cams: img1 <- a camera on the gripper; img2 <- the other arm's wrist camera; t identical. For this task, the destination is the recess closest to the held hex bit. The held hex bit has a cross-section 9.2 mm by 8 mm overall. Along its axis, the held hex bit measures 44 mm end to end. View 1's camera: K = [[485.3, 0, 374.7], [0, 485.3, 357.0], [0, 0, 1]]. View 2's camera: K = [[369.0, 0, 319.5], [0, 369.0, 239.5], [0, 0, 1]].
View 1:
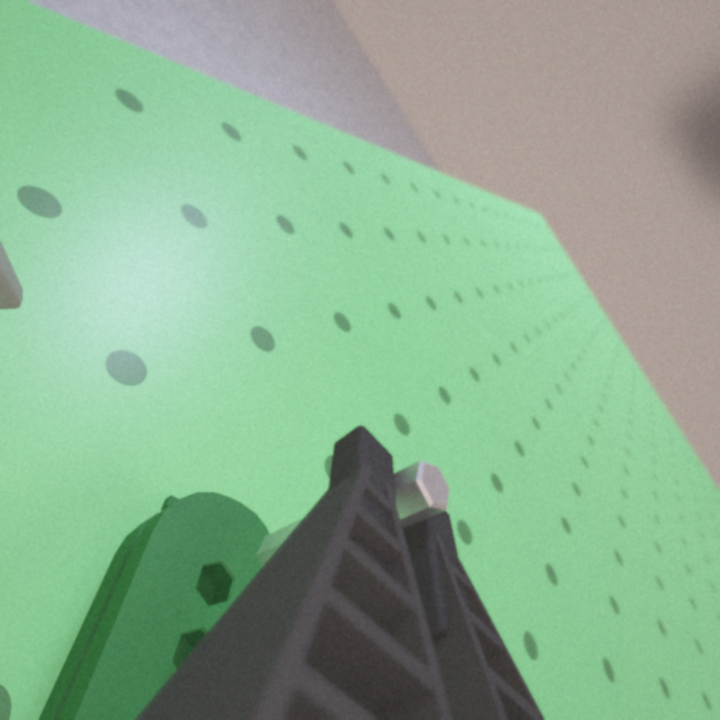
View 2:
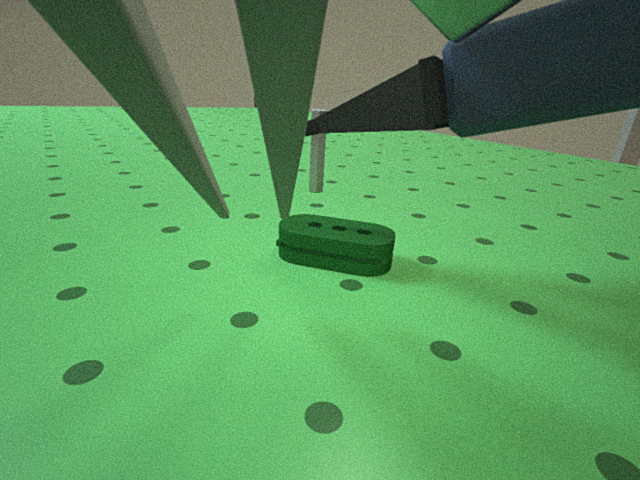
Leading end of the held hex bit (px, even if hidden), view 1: [272, 557]
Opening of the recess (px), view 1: [216, 583]
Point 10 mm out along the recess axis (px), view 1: [241, 572]
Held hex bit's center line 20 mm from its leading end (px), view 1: [336, 528]
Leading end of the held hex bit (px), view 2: [315, 191]
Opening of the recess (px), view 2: [315, 224]
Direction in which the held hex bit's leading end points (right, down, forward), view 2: [-0.05, 0.92, 0.39]
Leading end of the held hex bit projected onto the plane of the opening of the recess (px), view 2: [314, 223]
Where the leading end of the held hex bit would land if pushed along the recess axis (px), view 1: [221, 580]
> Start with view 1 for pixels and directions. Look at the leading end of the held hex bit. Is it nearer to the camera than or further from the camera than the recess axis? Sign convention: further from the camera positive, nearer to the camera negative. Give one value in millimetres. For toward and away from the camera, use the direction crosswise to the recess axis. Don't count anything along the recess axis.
1.5
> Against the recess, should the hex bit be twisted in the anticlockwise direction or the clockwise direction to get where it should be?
anticlockwise
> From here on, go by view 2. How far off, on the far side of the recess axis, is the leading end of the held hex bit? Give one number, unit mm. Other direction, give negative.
1.3
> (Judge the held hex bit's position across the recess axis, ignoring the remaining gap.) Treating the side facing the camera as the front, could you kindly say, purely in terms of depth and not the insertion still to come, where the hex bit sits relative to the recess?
Behind it
